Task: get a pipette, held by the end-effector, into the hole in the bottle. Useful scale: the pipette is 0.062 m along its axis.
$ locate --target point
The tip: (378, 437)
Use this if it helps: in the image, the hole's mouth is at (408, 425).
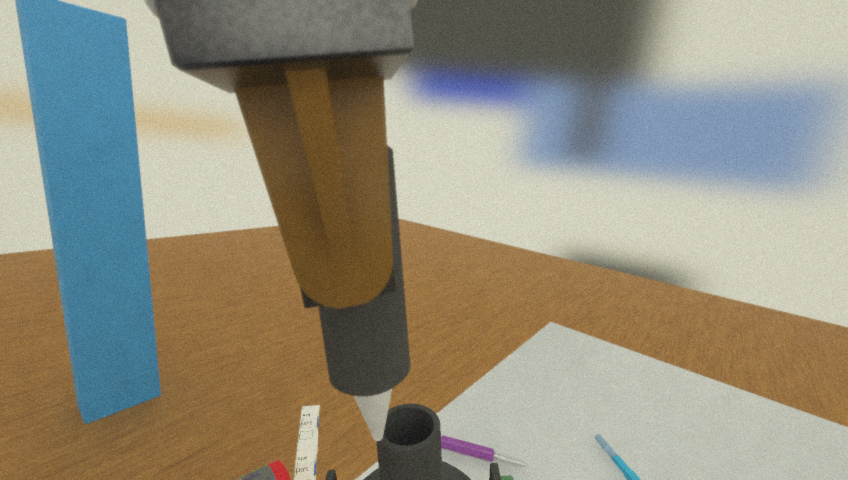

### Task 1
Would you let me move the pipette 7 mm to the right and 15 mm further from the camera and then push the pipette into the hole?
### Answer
Yes. It's already straight, so go ahead.
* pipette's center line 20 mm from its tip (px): (369, 358)
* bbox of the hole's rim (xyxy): [381, 407, 433, 445]
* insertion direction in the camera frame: [0.04, 0.97, 0.24]
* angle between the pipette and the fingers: 2.9°
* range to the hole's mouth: 11.1 cm
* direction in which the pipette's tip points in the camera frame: [0.06, 0.96, 0.27]
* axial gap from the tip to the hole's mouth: 11 mm
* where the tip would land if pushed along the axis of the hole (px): (381, 476)
